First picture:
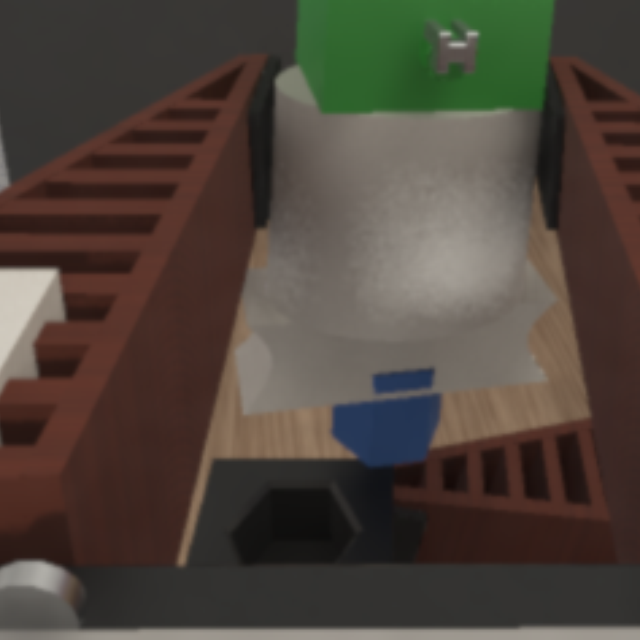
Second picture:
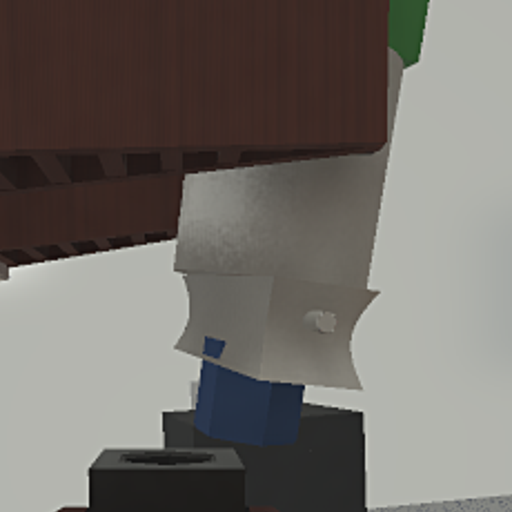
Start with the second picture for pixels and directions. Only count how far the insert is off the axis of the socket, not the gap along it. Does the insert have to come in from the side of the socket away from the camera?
No
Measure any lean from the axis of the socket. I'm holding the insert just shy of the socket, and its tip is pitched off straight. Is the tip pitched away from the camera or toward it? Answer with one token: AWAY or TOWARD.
AWAY
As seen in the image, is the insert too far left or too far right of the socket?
Too far right
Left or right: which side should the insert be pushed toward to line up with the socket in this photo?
left
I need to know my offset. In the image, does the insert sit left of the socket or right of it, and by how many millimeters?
Right of it, 11 mm
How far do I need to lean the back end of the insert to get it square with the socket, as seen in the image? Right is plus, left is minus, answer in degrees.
-7°
